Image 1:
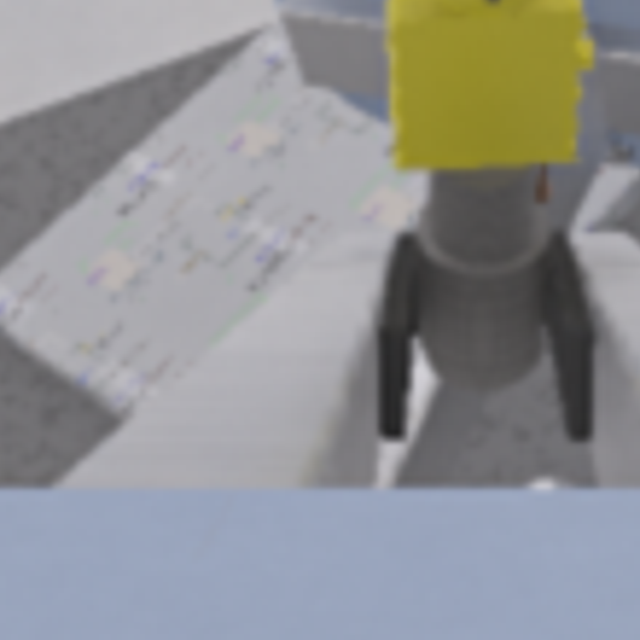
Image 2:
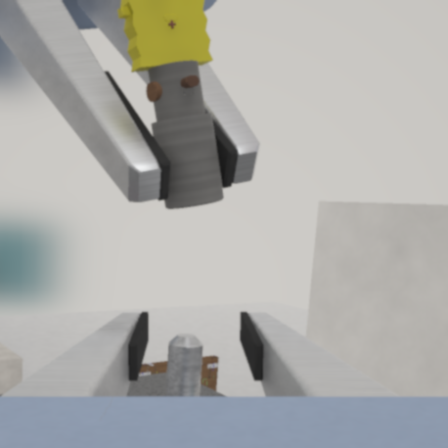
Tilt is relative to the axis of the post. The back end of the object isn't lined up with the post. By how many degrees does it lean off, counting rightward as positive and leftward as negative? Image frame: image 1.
+14°
